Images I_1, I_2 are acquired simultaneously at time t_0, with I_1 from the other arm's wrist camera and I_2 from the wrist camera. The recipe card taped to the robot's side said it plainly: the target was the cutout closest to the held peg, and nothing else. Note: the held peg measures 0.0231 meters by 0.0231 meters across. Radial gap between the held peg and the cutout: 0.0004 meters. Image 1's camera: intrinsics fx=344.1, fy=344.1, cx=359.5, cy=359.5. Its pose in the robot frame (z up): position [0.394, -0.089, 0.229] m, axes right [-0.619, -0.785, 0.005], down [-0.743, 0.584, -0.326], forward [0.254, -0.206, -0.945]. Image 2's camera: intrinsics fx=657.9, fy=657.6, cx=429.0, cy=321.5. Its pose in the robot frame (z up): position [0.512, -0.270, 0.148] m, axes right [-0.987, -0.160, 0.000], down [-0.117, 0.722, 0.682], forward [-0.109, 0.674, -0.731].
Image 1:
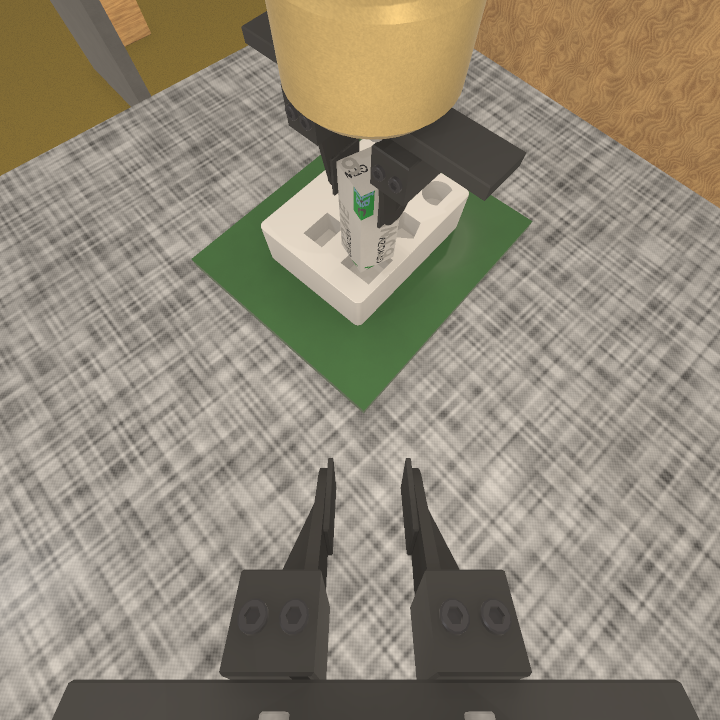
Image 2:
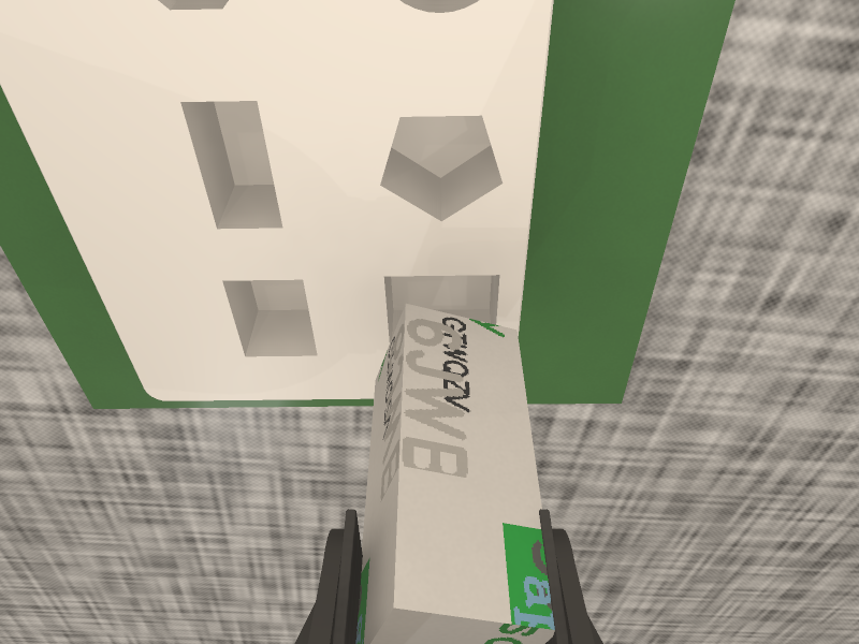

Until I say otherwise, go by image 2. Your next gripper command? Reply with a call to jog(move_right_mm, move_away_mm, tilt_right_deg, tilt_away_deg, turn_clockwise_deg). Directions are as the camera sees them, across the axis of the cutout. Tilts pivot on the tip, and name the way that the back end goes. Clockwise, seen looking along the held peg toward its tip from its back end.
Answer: jog(-0.1, 0.0, 0, 0, -19)
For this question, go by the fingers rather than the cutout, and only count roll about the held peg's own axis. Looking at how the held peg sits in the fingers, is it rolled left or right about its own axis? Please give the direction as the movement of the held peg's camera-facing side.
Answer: Right
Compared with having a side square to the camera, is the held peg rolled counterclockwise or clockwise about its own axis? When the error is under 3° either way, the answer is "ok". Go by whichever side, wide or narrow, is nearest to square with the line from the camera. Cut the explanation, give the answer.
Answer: Clockwise
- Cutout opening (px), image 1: (366,261)
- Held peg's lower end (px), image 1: (367,250)
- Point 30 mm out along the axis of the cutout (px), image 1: (368,229)
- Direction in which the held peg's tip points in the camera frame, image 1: [0.00, 0.33, 0.95]
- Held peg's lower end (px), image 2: (443,355)
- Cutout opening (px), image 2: (442,318)
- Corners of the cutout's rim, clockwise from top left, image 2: (384,276), (499,274), (494,355), (390,356)
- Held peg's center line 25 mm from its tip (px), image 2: (445,456)
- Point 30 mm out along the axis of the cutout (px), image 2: (444,427)
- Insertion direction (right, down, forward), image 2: [0.00, -0.68, 0.73]
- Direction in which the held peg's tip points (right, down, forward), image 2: [0.00, -0.68, 0.73]
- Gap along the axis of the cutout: 11.5 mm
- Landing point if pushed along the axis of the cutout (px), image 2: (442,318)
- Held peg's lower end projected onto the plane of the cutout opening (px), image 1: (366,261)
